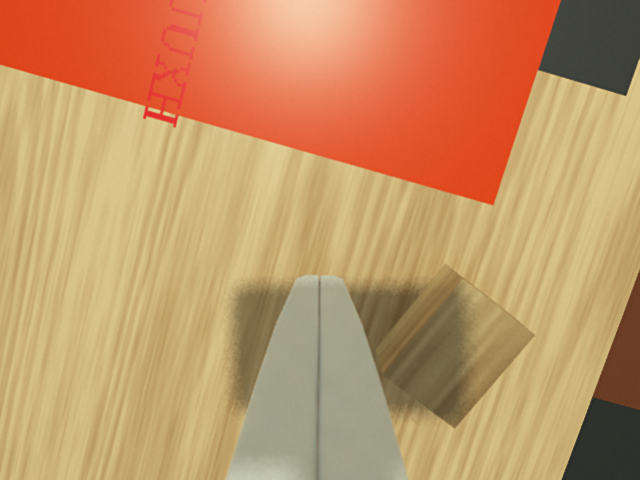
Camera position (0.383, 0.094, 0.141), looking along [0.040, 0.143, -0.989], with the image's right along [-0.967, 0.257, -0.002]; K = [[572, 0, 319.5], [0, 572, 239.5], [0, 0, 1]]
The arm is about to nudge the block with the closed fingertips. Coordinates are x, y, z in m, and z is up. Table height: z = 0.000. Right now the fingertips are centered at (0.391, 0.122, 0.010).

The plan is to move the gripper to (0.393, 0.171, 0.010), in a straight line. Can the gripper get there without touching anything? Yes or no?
Yes
